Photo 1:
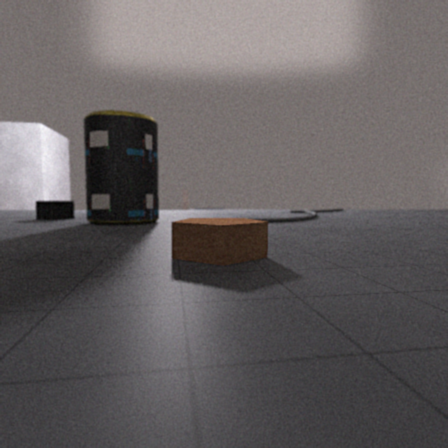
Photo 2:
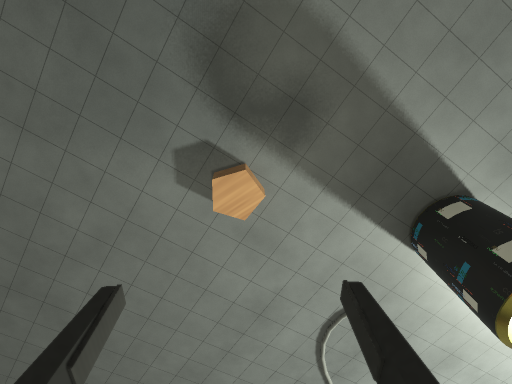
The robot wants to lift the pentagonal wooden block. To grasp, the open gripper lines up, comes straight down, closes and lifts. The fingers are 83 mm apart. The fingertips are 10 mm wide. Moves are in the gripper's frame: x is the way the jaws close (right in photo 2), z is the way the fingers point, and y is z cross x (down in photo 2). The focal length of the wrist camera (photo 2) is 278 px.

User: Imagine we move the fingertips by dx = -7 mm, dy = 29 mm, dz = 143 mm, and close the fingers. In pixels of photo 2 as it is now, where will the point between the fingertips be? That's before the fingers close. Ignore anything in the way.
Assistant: (233, 203)

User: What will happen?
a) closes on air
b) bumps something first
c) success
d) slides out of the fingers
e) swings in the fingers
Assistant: c

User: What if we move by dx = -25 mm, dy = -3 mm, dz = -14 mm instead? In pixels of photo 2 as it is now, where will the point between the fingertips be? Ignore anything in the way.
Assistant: (156, 316)

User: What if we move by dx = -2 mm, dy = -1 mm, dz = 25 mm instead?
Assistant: (231, 252)

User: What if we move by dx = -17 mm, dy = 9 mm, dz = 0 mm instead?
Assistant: (192, 310)
